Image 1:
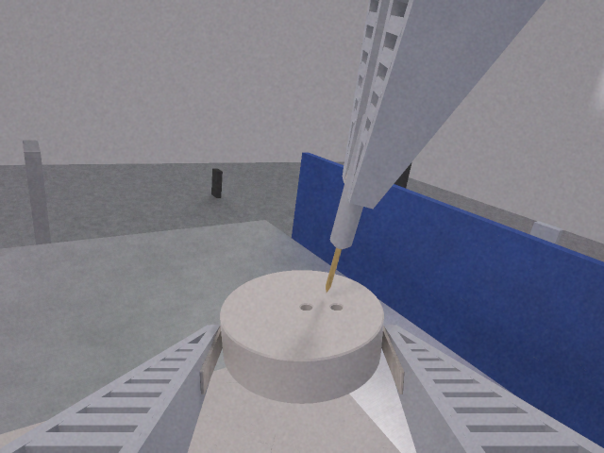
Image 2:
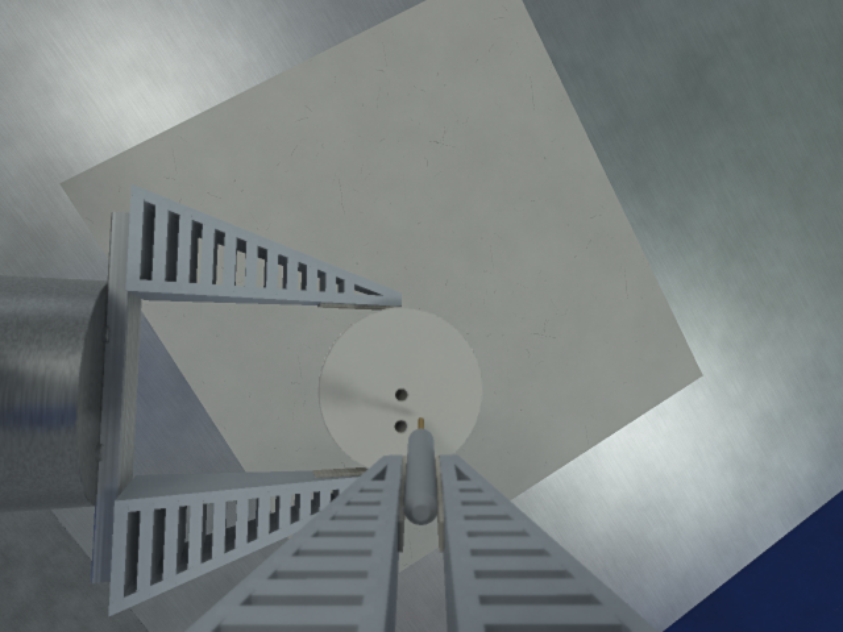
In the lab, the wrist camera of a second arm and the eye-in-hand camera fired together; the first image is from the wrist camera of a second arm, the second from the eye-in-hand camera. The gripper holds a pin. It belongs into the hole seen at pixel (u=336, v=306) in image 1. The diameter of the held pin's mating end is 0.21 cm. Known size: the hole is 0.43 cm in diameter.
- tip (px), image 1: (326, 292)
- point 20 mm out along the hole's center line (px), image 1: (338, 255)
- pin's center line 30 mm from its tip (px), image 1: (346, 223)
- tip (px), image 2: (420, 417)
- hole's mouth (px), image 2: (400, 426)
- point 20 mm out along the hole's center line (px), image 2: (411, 436)
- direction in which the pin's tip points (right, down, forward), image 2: [0.00, -0.12, 0.99]
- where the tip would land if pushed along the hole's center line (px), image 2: (419, 416)
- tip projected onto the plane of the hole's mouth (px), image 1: (326, 297)

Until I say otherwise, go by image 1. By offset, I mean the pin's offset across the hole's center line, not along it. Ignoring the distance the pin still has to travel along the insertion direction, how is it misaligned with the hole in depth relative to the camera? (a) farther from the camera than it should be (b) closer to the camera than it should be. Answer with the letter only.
a

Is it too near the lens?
No

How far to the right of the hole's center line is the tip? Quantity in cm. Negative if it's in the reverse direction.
-0.4

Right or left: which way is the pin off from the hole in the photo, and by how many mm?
Left, 4 mm

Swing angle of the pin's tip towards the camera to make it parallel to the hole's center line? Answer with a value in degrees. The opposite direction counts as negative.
10

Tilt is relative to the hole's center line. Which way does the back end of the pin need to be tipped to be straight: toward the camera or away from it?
The back end needs to be tipped away from the camera.

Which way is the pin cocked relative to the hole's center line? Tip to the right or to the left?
left

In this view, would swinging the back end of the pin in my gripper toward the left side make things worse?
No

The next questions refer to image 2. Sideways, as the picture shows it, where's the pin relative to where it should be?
Too far right
